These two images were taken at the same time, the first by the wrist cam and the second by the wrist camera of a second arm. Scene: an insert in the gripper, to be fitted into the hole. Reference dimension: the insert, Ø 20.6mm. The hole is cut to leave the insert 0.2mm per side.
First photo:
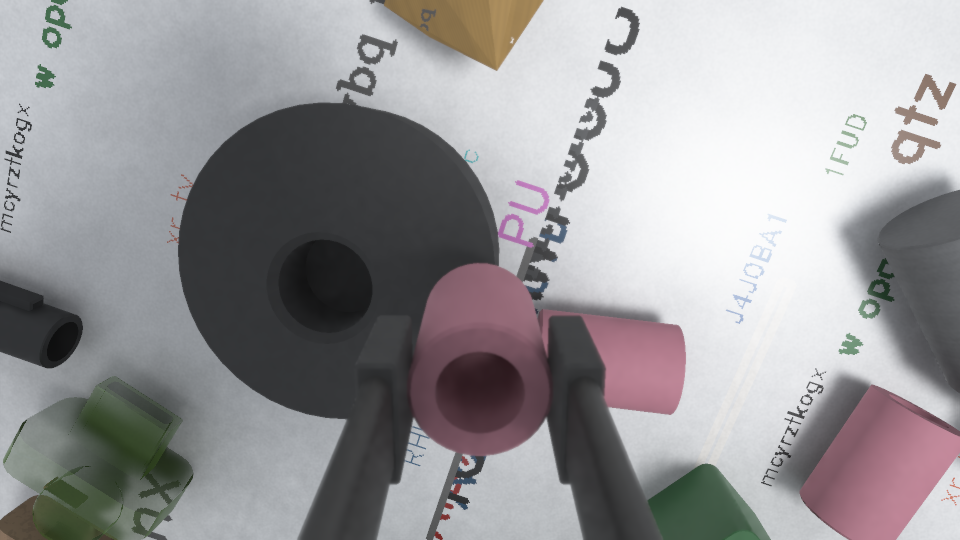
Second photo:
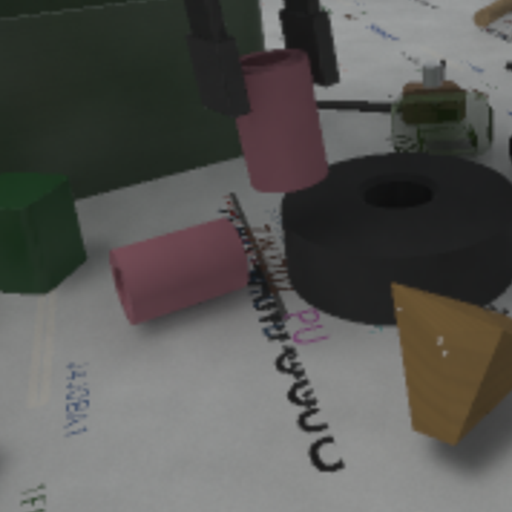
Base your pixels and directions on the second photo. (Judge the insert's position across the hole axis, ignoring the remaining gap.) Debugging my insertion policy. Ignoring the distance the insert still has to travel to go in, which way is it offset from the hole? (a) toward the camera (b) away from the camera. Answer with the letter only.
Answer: a

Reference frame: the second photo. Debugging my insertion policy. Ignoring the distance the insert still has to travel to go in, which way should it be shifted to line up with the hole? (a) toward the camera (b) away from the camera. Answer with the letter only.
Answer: b

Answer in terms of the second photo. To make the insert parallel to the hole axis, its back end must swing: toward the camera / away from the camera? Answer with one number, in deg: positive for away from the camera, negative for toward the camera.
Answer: -1

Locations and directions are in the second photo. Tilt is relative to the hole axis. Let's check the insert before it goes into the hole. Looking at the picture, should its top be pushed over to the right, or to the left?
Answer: Right

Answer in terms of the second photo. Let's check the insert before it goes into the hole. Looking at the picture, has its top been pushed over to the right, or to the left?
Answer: Left

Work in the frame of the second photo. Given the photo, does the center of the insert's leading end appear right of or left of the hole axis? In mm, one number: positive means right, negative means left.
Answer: -29.7

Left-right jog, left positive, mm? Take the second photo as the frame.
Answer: -29.7 mm
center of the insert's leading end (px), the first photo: (479, 315)
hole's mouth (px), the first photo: (322, 289)
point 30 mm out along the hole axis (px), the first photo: (265, 330)
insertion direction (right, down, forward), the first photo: [0.07, -0.20, 0.98]
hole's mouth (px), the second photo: (398, 189)
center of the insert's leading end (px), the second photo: (289, 176)
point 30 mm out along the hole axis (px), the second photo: (394, 92)
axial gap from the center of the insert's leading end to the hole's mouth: 14.8 mm
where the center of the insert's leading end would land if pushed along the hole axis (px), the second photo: (294, 226)
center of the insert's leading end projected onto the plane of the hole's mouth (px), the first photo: (485, 296)

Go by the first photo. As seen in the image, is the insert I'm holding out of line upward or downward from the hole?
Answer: downward
